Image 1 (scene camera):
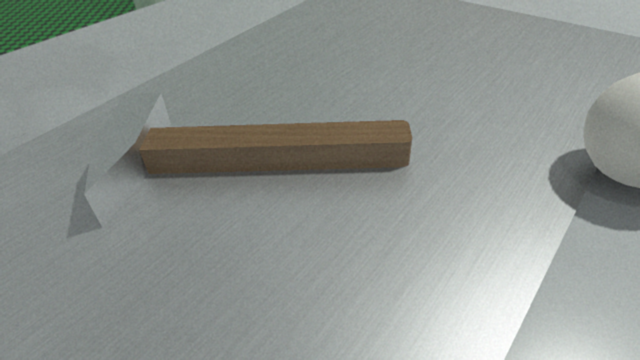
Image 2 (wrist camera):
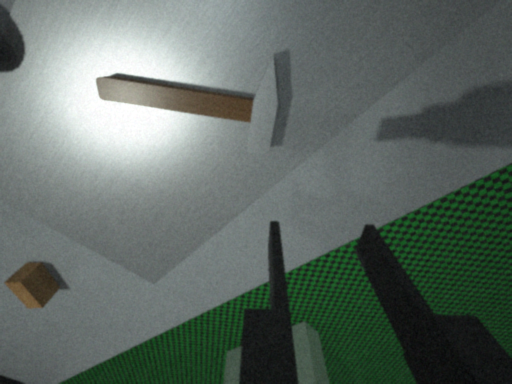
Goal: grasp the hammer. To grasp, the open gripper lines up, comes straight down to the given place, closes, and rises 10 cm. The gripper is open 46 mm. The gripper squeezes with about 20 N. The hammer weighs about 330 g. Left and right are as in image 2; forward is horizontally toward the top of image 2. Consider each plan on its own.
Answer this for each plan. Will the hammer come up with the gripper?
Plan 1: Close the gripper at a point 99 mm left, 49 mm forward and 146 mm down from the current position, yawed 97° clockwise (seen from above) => Yes.
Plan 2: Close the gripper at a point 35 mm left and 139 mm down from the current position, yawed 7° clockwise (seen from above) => Yes.
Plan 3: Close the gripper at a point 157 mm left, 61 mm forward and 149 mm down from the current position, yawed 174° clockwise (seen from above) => No.
